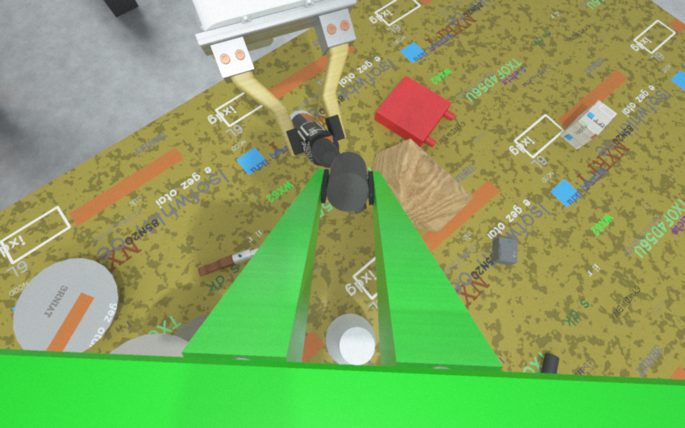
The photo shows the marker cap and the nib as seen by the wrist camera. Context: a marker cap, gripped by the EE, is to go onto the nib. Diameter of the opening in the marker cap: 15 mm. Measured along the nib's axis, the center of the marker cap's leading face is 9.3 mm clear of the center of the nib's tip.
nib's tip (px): (333, 162)
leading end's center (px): (348, 168)
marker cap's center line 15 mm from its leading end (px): (348, 180)
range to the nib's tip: 16.9 cm
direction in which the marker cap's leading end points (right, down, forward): [0.03, -0.46, 0.89]
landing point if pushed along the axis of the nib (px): (343, 162)
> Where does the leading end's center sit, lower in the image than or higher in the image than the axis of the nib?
lower
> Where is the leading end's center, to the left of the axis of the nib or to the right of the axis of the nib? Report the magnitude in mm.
5.0 mm right
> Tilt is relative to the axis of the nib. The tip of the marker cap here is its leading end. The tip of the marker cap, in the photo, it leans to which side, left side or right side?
right
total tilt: 19 degrees
